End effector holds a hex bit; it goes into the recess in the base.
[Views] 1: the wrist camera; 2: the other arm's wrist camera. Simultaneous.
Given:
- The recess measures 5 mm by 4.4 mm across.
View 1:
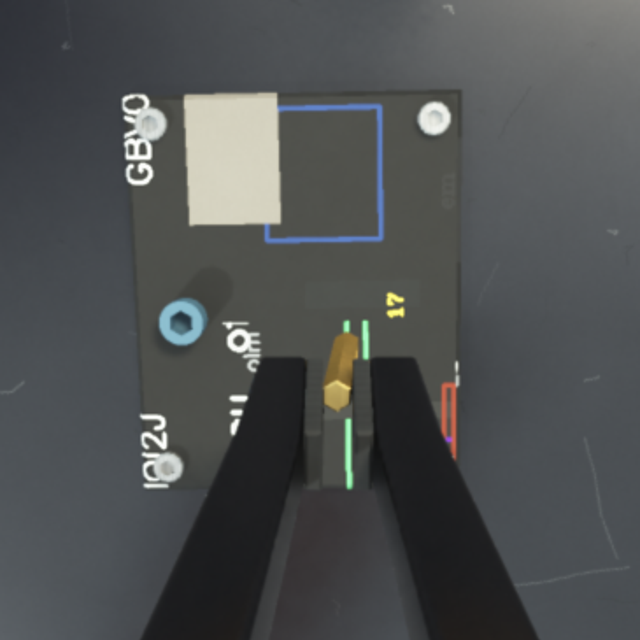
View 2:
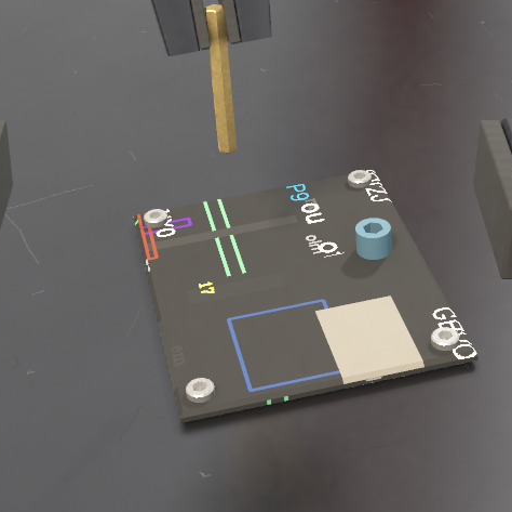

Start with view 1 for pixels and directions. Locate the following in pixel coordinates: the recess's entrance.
[181, 323]

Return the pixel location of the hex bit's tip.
[346, 344]

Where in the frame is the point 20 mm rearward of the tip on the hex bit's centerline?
[341, 372]

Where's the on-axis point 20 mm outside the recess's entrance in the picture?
[162, 338]

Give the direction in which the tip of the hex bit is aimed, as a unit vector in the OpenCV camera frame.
[0.05, -0.26, 0.96]

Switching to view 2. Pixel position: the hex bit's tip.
[227, 149]

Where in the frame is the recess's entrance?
[373, 227]

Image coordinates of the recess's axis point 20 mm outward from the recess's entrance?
[369, 157]

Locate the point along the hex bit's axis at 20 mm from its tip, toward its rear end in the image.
[220, 68]

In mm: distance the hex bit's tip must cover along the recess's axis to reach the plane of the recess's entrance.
29.2 mm

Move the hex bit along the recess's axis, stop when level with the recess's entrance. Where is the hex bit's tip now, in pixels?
[240, 253]

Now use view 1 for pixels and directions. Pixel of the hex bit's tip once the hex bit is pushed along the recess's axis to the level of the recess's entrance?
[348, 321]

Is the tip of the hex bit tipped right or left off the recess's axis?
Right

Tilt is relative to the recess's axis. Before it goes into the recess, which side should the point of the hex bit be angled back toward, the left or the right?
It should be angled back toward the left.

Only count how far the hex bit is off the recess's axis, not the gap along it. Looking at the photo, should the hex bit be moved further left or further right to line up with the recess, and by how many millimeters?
Further left, 32.9 mm

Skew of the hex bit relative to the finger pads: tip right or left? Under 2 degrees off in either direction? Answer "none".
Right

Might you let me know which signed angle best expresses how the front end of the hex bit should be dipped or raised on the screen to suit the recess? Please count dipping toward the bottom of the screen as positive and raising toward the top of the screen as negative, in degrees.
+4°

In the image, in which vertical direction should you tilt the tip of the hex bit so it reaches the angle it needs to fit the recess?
Down

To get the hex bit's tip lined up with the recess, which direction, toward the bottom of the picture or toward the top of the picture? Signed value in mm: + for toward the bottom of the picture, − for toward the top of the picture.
0.4

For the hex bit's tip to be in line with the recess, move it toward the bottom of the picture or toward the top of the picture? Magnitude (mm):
0.4 mm down
